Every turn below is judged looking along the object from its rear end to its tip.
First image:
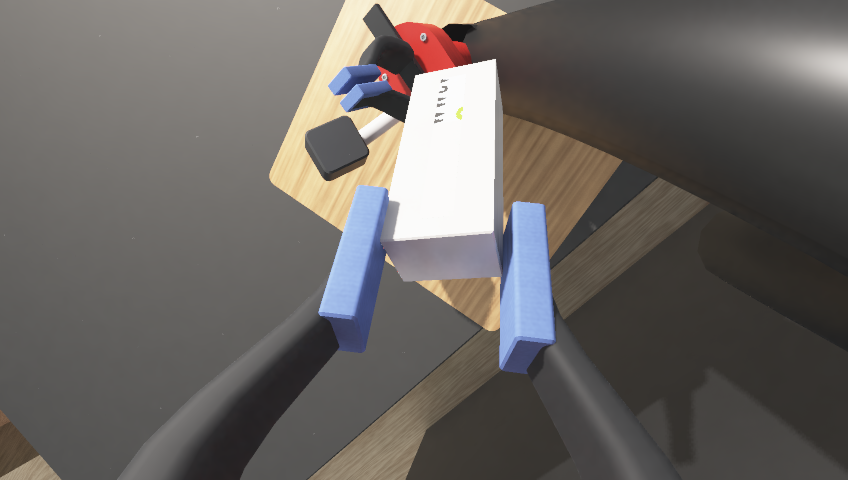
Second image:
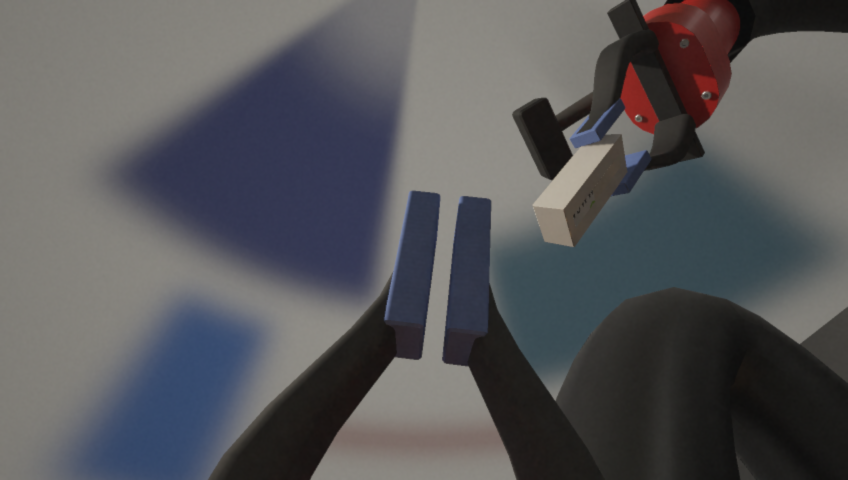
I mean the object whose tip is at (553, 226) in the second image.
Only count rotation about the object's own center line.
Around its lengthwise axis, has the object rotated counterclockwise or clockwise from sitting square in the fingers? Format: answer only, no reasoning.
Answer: counterclockwise
